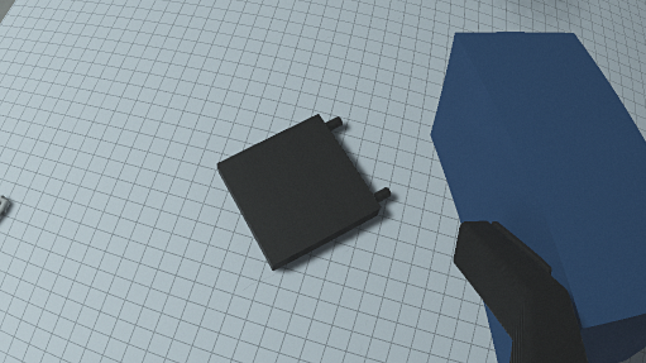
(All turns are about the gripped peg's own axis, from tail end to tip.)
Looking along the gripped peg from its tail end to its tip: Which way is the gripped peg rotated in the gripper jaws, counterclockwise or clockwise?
Counterclockwise
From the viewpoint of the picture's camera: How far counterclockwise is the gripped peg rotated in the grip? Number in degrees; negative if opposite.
8
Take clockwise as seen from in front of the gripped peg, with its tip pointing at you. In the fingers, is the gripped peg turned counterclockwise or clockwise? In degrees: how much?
Clockwise, 8 degrees
